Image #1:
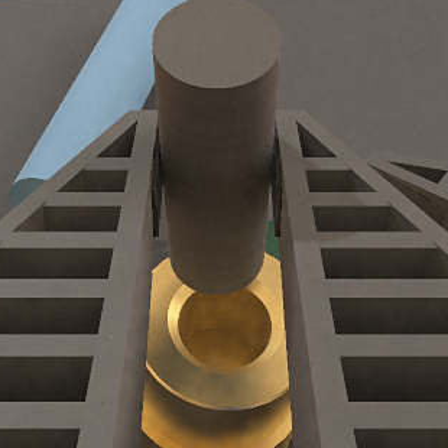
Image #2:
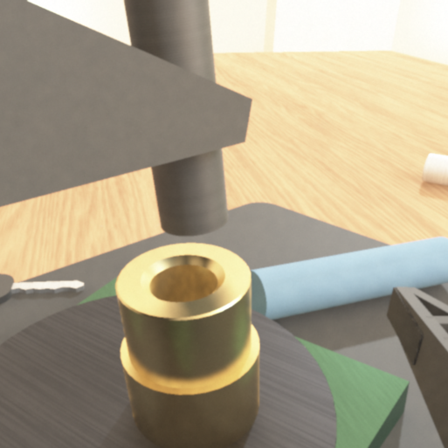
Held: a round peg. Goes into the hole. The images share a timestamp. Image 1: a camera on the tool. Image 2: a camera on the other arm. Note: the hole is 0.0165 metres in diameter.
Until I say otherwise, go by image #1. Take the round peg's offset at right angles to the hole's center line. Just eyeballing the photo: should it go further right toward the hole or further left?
It should go further right.
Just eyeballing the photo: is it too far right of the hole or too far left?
It's too far left.
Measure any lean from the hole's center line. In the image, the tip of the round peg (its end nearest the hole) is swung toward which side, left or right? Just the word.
right
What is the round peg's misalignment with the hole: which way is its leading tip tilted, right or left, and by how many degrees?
Right, 5 degrees
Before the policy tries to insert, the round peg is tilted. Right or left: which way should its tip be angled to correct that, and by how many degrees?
Left, 5 degrees
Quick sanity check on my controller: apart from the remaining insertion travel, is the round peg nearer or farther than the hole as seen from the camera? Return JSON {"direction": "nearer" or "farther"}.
{"direction": "farther"}
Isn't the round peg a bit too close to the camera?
No
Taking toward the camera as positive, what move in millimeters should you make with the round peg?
5.9 mm
